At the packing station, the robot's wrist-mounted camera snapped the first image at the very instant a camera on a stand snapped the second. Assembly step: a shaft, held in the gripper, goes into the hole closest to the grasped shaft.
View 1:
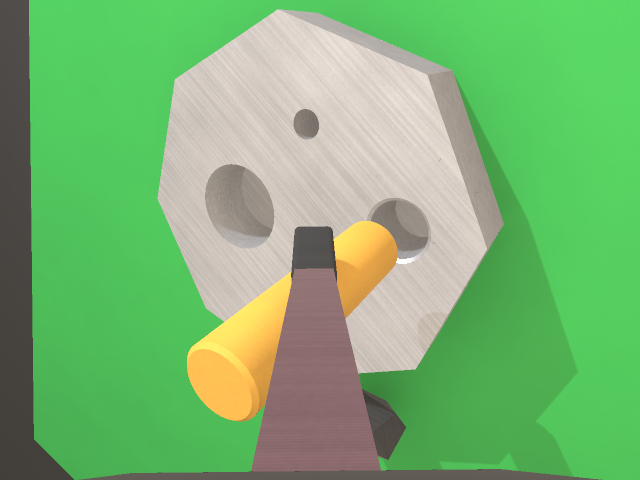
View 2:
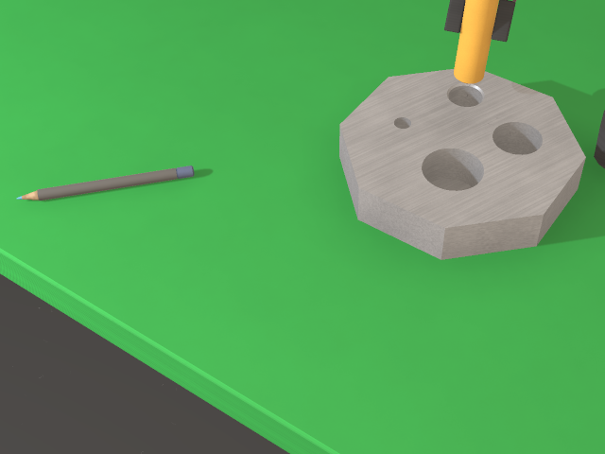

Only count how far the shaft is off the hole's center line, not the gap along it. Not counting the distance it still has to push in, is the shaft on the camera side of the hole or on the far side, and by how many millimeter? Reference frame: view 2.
On the camera side, 2.2 mm.
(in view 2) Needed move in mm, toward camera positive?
-2.2 mm
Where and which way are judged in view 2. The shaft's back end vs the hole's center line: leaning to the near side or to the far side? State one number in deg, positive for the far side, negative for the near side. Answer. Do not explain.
0
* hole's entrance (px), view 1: [397, 231]
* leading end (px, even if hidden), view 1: [371, 247]
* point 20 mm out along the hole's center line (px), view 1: [375, 249]
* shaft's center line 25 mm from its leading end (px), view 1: [337, 278]
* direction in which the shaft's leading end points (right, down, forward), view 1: [0.51, -0.36, 0.78]
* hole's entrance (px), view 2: [465, 94]
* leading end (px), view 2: [468, 75]
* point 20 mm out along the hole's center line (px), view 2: [468, 71]
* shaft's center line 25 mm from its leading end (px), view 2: [474, 45]
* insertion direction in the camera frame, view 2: [0.02, 0.69, 0.72]
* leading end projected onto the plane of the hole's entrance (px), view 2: [465, 96]
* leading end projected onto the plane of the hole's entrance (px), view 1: [391, 231]
